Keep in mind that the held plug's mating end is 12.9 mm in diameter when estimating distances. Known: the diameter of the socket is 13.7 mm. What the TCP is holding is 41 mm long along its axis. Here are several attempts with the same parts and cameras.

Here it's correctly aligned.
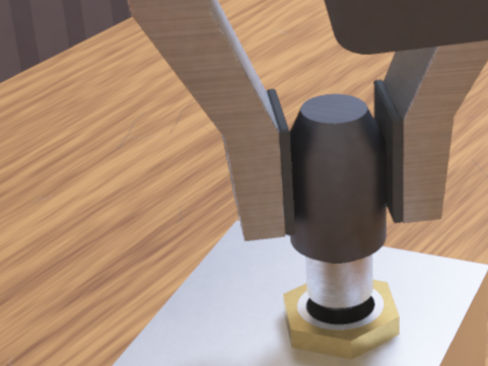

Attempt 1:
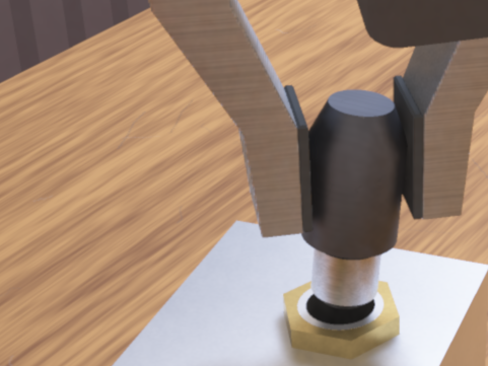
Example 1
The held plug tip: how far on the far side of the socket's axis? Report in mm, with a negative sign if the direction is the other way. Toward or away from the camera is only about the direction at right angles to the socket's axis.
-1.4
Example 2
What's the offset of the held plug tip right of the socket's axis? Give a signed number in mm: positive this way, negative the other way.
0.6
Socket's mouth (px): (340, 304)
